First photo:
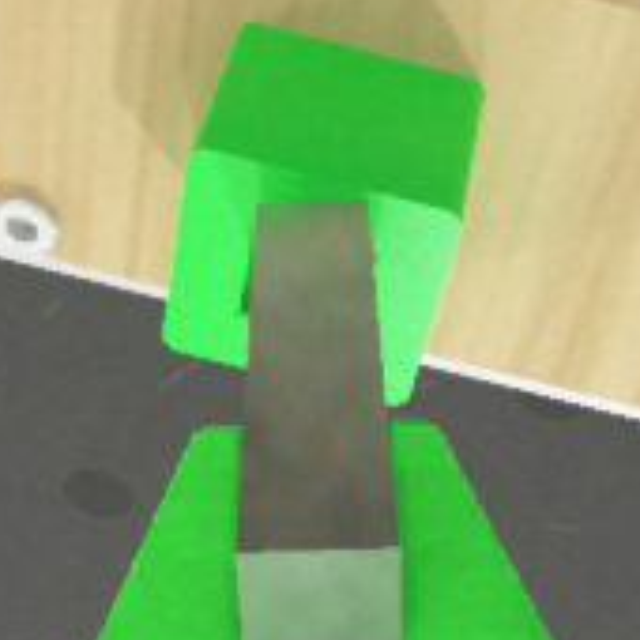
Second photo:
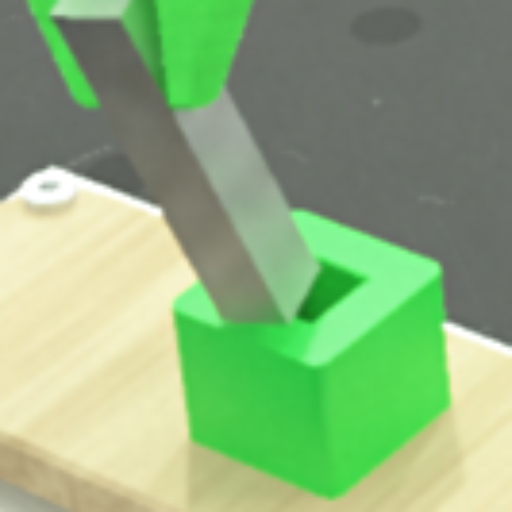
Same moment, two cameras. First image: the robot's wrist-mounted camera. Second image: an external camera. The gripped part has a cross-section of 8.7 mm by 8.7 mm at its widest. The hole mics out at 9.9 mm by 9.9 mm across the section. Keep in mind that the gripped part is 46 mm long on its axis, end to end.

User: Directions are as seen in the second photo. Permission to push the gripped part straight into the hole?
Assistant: Not yet. Swing the gripped part's tail end 17° right and 6° away from the camera, pivoting on its tip. Turn it 13° clockwise, as seen from its tail end. Shift the gripped part 4 mm right and 4 mm away from the camera. Then slide it straight in.
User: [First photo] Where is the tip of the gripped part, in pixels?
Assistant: (313,253)
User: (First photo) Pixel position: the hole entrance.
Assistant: (304,285)
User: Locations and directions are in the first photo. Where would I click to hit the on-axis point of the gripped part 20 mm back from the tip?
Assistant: (316,378)
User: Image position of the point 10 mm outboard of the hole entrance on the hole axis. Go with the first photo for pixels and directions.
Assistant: (281,367)
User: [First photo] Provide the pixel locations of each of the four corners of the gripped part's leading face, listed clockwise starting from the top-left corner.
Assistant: (255,203), (368,199), (369,301), (261,304)
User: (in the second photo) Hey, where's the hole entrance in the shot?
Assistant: (305,286)
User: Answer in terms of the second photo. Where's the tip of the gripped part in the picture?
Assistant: (271,294)
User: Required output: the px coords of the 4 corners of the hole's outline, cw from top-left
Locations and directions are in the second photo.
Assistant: (242,294), (299,250), (368,277), (311,322)
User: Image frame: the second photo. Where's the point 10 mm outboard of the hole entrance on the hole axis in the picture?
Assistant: (296,210)
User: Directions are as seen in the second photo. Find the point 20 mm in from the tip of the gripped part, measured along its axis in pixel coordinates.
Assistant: (200,165)
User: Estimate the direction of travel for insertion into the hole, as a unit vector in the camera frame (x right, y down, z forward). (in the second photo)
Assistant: [0.05, 0.83, 0.55]
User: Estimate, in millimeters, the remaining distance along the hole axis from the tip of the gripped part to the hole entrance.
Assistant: 2 mm
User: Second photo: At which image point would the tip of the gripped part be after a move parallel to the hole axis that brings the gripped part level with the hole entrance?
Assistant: (272,309)
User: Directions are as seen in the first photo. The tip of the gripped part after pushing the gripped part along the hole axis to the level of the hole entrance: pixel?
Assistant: (318,237)
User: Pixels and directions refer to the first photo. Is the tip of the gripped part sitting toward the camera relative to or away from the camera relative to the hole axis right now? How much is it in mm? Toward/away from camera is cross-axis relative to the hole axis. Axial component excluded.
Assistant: 5 mm toward
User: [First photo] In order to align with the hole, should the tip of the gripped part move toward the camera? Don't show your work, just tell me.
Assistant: no
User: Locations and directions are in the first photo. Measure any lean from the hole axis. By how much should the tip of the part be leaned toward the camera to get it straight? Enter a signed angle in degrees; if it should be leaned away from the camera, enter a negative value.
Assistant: 16°
